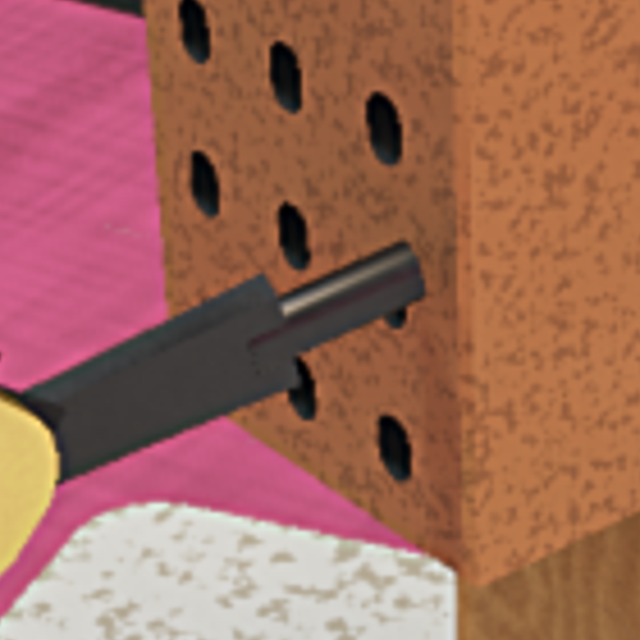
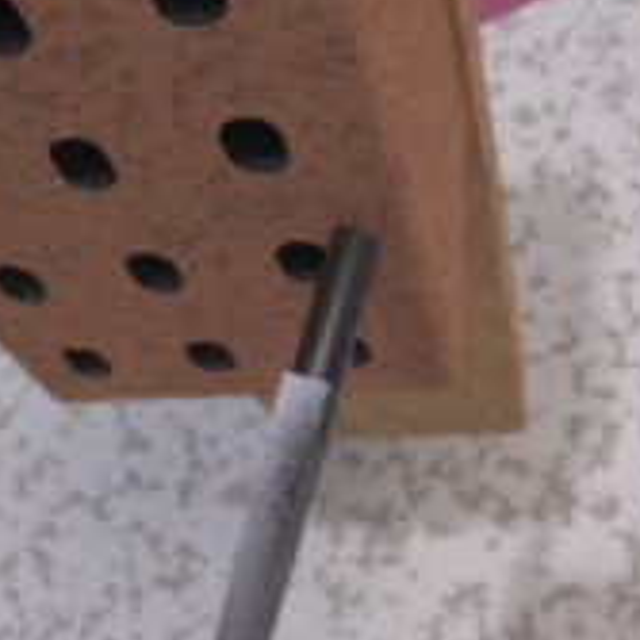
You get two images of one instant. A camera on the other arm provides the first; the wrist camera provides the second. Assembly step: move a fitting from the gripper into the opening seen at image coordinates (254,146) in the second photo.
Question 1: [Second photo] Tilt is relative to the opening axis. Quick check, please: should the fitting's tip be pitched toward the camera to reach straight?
No
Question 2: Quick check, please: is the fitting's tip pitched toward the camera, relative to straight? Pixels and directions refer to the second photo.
Yes
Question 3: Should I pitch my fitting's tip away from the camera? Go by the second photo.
Yes.
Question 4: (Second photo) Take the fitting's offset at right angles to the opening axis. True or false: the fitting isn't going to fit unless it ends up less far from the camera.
True
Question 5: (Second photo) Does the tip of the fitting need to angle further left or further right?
Further left
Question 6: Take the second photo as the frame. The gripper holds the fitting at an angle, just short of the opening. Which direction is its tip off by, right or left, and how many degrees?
Right, 11 degrees
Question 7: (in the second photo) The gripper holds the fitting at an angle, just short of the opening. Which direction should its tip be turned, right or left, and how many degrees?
Left, 11 degrees
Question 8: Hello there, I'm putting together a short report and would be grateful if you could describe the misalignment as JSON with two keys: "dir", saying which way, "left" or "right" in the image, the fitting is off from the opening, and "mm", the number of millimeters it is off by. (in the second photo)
{"dir": "right", "mm": 7}
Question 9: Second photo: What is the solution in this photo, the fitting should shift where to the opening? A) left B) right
A
